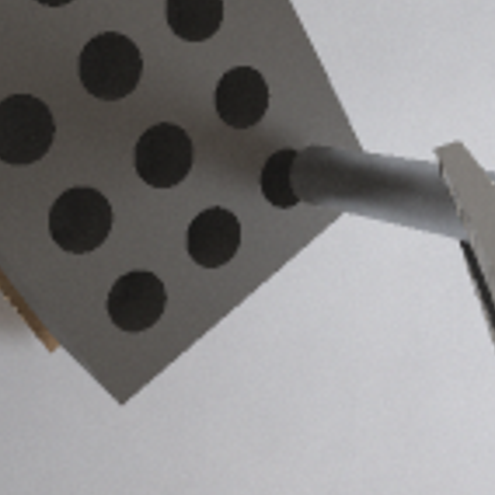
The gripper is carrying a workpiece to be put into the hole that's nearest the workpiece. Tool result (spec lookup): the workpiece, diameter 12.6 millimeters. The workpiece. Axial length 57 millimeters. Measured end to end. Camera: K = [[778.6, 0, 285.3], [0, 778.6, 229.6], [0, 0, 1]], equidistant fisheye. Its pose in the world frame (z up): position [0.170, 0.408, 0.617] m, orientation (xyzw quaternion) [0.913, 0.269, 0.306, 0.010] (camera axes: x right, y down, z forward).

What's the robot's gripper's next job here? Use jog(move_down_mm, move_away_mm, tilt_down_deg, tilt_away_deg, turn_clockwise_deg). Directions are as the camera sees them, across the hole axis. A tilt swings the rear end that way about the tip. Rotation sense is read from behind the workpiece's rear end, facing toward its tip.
jog(2.1, -3.3, 1, -4, 0)

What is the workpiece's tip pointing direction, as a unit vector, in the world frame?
[-0.05, -0.04, -1.00]

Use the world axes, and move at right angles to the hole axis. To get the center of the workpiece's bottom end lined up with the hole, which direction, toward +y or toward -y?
-y

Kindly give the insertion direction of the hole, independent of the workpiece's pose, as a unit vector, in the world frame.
[0.00, 0.00, -1.00]

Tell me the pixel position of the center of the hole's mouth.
(286, 178)

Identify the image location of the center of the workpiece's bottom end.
(310, 173)

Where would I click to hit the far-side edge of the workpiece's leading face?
(328, 178)

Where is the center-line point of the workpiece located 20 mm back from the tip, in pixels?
(375, 186)

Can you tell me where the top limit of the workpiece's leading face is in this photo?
(315, 150)

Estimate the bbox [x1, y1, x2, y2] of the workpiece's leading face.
[291, 149, 328, 198]

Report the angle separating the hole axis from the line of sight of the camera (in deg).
35

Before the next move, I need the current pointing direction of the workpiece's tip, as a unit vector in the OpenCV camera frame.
[-0.61, -0.17, 0.77]

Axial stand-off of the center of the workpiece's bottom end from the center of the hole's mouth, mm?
3.6 mm

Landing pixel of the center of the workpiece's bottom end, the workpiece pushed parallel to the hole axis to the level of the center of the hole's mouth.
(300, 171)

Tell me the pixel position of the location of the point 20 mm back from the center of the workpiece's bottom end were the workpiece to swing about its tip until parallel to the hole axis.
(370, 187)
